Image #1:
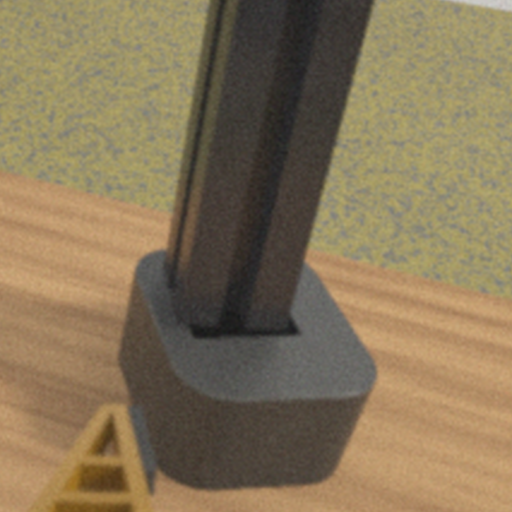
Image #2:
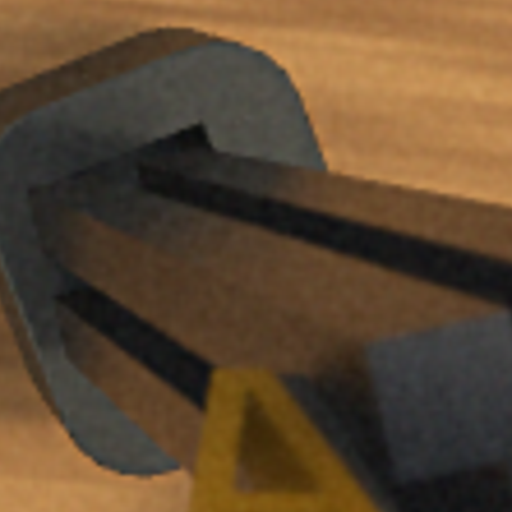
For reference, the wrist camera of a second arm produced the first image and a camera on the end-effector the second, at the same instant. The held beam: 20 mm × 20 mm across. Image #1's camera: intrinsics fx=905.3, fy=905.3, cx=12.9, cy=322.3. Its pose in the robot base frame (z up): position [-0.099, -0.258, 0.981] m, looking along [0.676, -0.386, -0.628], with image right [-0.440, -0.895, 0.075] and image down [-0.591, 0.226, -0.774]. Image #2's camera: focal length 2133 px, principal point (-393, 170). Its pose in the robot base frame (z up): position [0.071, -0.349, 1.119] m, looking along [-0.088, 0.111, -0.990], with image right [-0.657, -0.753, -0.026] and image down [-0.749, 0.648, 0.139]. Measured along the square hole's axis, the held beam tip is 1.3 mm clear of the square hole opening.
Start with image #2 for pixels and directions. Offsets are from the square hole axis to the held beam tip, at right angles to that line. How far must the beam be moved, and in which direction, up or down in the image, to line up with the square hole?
1.1 mm up

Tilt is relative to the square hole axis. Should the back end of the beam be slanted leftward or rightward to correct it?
It should be slanted rightward.

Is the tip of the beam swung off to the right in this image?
Yes.

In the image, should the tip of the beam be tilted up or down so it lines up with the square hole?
up

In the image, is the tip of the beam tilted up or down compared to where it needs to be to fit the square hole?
down

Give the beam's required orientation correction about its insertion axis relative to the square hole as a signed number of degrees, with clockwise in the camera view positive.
-9°

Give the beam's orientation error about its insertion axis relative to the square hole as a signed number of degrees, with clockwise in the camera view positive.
9°
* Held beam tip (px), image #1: (221, 297)
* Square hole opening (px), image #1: (230, 301)
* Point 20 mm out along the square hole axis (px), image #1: (255, 213)
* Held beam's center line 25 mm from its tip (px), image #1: (247, 177)
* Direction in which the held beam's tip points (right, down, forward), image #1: [-0.06, 0.83, 0.55]
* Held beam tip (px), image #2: (132, 253)
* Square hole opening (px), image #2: (147, 241)
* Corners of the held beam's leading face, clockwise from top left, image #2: (26, 188), (200, 147), (240, 319), (66, 358)
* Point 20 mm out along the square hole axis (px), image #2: (190, 274)
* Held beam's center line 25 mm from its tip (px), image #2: (176, 275)
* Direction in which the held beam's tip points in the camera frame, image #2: [0.07, -0.05, 1.00]
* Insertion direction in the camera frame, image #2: [0.03, -0.14, 0.99]
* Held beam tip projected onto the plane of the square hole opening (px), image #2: (130, 251)
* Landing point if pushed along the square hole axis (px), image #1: (219, 303)
